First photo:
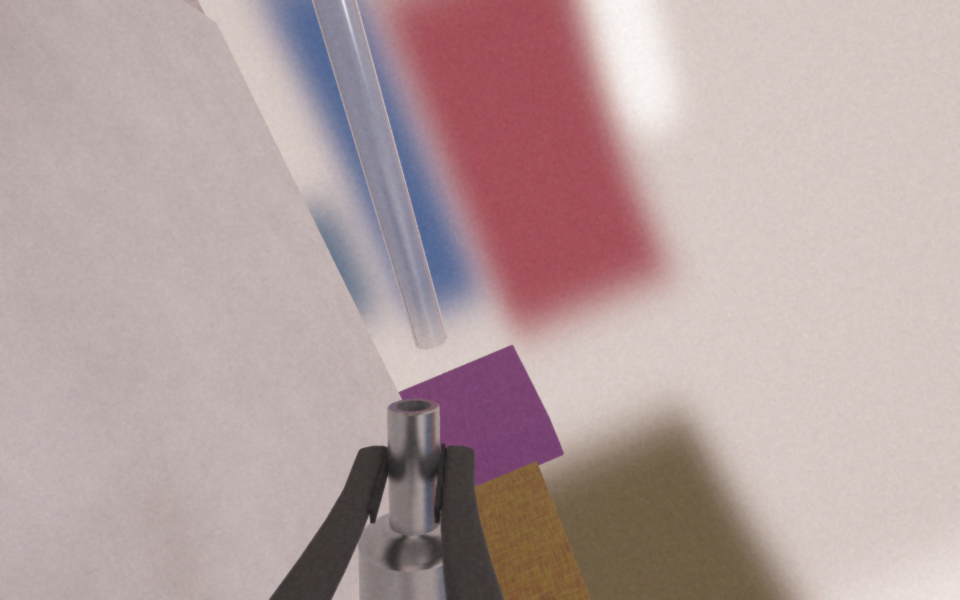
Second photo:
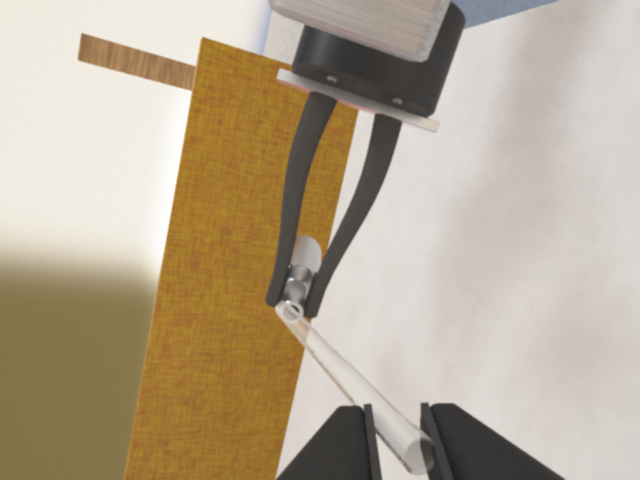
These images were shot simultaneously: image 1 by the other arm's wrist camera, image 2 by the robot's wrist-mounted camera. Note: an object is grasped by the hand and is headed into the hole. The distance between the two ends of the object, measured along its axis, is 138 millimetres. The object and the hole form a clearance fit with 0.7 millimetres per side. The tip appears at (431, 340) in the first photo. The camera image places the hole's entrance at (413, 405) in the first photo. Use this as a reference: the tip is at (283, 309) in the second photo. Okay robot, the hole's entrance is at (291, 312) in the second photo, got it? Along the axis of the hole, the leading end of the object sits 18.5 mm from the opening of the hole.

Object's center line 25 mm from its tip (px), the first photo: (402, 239)
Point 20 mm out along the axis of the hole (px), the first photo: (412, 328)
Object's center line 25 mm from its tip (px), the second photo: (294, 321)
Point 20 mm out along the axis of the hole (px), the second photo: (287, 330)
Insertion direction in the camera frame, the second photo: [0.04, -0.28, 0.96]
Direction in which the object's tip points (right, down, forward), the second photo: [-0.25, -0.06, 0.97]
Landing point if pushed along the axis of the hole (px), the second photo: (286, 294)
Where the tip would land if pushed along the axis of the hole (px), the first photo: (432, 417)
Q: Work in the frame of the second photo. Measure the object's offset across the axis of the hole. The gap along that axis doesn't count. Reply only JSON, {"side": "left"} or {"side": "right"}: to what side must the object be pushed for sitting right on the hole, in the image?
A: {"side": "right"}
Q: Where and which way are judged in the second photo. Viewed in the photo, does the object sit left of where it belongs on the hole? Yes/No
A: Yes
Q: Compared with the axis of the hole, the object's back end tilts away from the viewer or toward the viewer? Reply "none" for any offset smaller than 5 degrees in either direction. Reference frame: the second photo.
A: Toward
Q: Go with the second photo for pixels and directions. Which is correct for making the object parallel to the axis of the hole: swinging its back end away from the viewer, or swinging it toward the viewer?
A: Away
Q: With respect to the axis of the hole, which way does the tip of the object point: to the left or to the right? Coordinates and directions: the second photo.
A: Left
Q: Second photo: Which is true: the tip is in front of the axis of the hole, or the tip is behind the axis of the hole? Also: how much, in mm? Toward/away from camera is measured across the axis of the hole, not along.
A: 10 mm in front
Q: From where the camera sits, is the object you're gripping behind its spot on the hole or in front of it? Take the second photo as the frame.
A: In front
